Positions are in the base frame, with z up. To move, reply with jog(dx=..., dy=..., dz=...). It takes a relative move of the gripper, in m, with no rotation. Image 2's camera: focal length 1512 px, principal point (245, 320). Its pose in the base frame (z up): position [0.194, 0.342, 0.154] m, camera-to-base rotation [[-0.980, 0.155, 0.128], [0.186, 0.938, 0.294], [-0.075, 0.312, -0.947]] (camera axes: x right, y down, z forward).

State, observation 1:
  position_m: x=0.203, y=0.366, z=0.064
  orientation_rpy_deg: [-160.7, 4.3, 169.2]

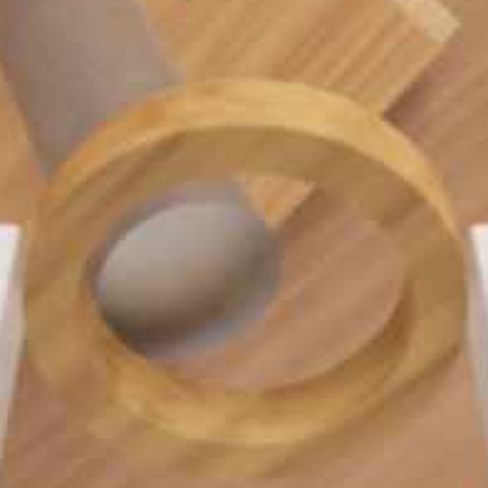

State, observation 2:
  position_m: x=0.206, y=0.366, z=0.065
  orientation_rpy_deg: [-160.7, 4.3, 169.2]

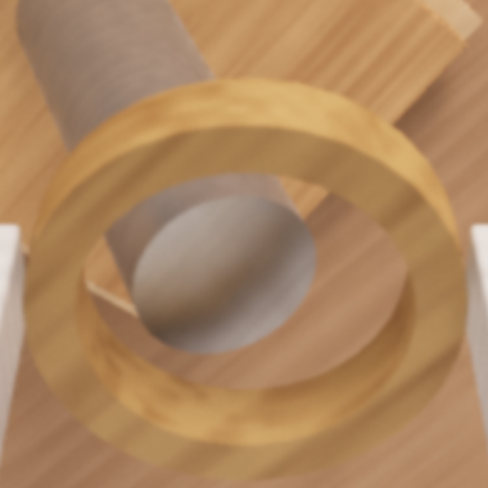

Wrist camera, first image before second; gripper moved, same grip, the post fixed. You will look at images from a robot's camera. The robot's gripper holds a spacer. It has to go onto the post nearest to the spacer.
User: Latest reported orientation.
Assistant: [-160.7, 4.3, 169.2]

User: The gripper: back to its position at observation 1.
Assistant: jog(dx=-0.003, dy=0.000, dz=-0.001)

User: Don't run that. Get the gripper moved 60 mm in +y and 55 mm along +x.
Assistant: jog(dx=0.055, dy=0.060, dz=0.000)
